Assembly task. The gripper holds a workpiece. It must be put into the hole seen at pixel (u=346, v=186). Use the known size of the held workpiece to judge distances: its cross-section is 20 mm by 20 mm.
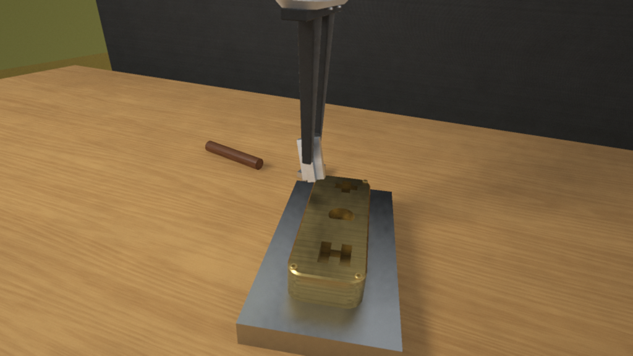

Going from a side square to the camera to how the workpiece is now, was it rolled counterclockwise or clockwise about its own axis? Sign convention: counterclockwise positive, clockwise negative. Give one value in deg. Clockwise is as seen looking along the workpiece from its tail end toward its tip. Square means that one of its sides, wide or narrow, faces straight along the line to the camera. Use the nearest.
-16.3

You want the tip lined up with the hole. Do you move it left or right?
Right

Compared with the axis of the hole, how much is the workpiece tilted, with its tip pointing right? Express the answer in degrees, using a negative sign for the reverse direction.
11.2

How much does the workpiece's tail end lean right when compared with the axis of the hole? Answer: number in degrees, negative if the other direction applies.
-11.2

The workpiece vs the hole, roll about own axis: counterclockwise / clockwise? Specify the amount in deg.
4.1 degrees clockwise

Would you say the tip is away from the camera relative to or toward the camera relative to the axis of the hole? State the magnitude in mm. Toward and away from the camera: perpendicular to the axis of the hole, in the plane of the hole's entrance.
13 mm toward
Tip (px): [314, 178]
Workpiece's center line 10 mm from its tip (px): [312, 168]
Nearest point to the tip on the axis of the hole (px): [347, 174]
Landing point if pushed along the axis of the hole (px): [313, 191]
